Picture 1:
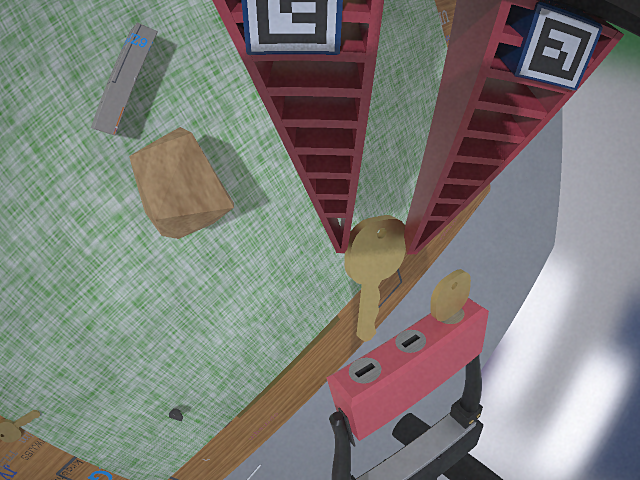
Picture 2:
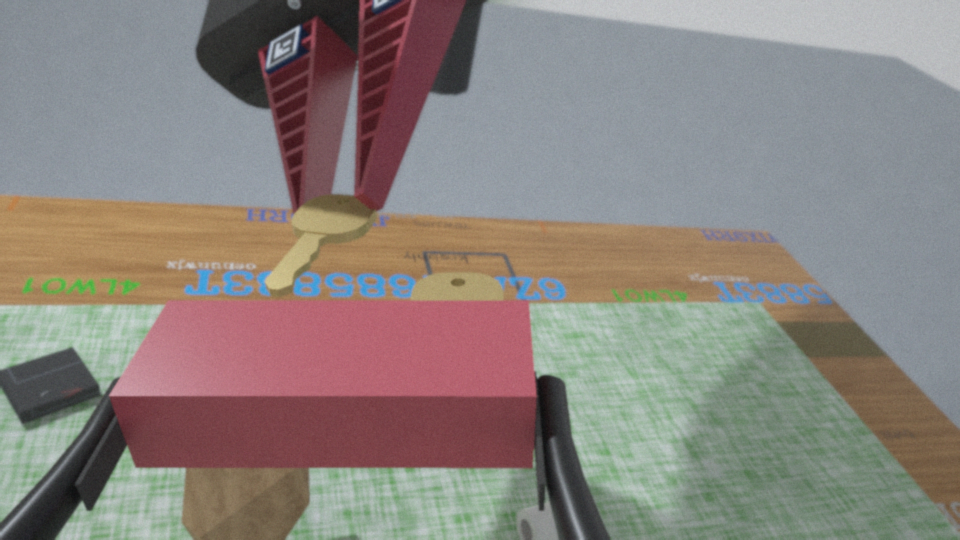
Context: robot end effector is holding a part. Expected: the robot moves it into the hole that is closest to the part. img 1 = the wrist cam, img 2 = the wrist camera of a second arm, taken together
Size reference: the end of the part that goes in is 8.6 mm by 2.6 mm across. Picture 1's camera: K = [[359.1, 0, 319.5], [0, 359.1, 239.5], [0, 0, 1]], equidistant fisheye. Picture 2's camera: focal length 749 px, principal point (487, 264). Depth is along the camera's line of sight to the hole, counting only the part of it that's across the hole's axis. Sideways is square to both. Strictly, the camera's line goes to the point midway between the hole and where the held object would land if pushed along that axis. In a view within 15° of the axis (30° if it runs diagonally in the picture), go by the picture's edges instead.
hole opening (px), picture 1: (365, 370)
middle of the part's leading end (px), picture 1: (366, 339)
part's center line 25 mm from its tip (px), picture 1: (372, 289)
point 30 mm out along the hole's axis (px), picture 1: (357, 324)
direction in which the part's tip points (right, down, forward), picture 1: [-0.02, 0.90, 0.43]
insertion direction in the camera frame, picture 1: [0.18, 0.84, 0.51]
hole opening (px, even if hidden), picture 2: (243, 332)
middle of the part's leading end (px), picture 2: (274, 292)
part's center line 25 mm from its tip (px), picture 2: (313, 244)
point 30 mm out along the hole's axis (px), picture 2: (272, 266)
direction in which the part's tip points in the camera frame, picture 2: [-0.23, 0.54, -0.81]
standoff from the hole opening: 1.81 cm
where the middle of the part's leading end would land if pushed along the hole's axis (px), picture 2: (257, 334)
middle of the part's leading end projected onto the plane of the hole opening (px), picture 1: (370, 365)
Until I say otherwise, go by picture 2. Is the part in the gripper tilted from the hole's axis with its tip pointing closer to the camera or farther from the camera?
farther
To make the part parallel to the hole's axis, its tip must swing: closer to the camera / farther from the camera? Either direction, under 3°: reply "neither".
closer
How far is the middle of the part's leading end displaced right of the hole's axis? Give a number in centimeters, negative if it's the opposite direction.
0.33
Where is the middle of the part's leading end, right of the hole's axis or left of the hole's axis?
right
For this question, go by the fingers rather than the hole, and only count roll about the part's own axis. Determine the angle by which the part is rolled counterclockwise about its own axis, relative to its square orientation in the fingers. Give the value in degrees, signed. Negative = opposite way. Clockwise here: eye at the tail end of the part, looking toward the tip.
27
